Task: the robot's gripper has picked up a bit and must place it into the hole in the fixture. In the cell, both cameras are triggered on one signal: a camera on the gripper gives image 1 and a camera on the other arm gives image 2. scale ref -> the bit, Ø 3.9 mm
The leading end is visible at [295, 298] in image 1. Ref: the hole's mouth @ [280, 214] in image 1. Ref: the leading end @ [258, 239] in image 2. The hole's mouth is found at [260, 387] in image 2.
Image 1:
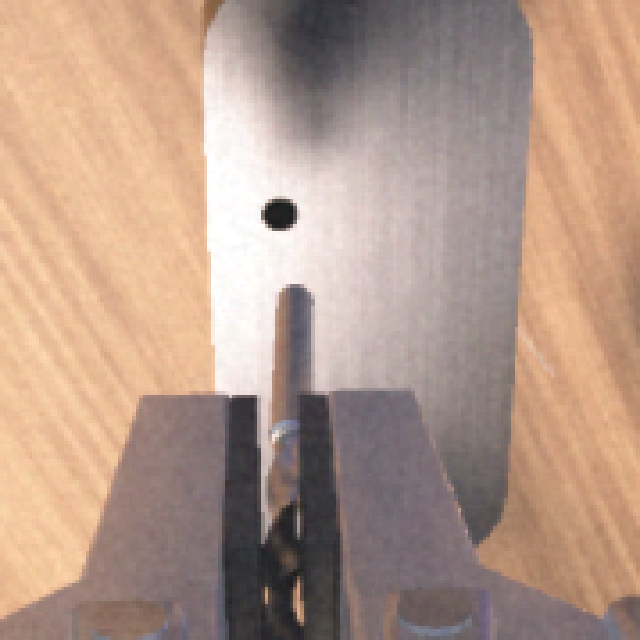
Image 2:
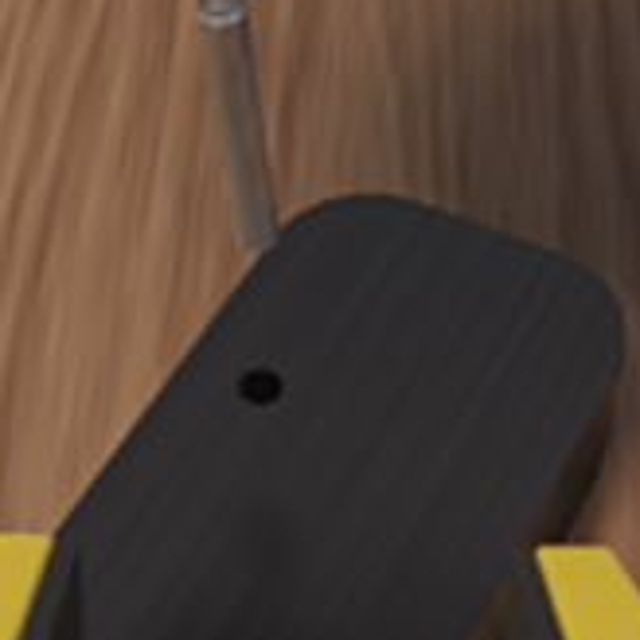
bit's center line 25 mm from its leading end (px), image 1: [290, 431]
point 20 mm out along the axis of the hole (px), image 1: [289, 288]
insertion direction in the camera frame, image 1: [-0.13, -0.46, 0.88]
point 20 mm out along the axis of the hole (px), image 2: [257, 239]
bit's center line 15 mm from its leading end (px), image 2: [237, 112]
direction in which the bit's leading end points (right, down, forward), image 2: [0.01, 0.74, 0.67]
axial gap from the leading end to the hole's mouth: 21 mm
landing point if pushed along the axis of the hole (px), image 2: [261, 394]
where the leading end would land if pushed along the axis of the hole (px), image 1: [284, 220]
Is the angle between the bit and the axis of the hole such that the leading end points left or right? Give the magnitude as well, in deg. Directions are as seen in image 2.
right, 6°
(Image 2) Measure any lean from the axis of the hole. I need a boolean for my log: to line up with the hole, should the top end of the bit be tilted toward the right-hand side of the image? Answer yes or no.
yes
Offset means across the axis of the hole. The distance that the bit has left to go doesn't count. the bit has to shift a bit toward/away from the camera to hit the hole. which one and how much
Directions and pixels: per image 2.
away, 1 mm
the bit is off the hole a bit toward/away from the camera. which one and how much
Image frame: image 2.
toward, 1 mm
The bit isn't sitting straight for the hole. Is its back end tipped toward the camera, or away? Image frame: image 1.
Away
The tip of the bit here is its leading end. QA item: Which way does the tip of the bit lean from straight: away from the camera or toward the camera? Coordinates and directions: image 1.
The tip leans 3° toward the camera.
